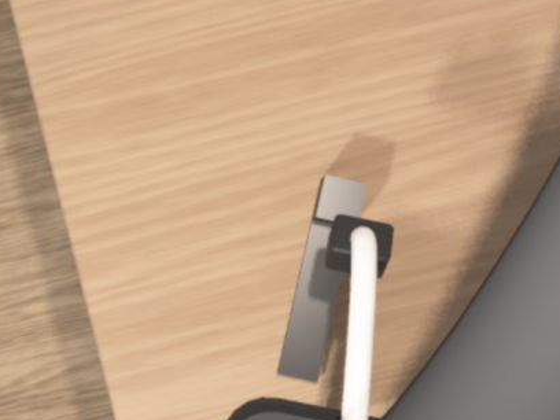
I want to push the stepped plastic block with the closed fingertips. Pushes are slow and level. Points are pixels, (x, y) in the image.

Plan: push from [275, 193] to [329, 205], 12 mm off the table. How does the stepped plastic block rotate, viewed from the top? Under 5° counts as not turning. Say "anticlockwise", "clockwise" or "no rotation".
clockwise
